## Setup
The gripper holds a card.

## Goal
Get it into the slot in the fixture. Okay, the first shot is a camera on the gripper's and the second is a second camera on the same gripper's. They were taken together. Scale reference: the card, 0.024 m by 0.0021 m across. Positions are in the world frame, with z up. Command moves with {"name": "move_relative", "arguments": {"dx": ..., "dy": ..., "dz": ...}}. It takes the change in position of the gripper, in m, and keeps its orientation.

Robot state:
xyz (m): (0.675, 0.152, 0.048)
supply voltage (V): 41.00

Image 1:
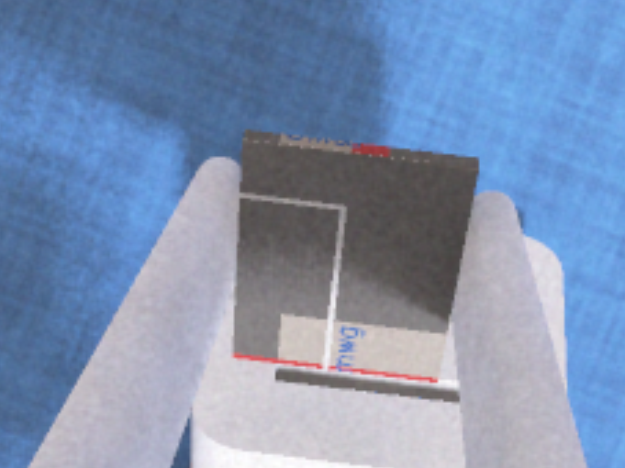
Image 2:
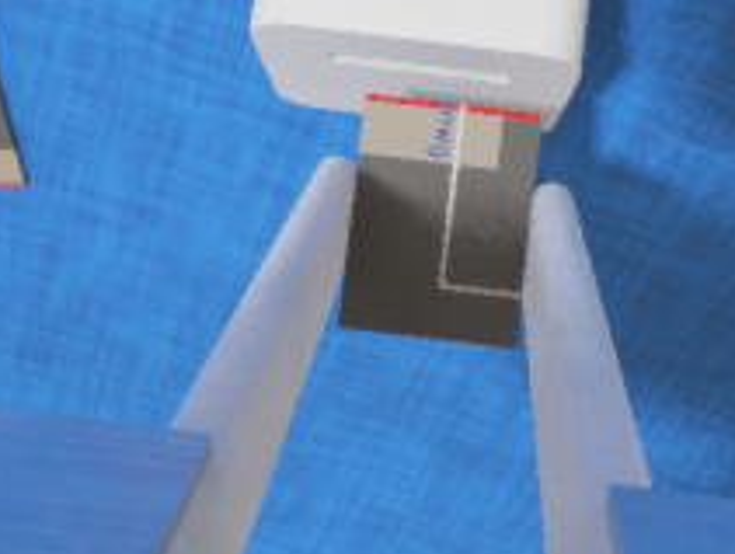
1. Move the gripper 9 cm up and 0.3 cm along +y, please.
{"name": "move_relative", "arguments": {"dx": 0.000, "dy": 0.003, "dz": 0.090}}

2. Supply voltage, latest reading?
41.00 V
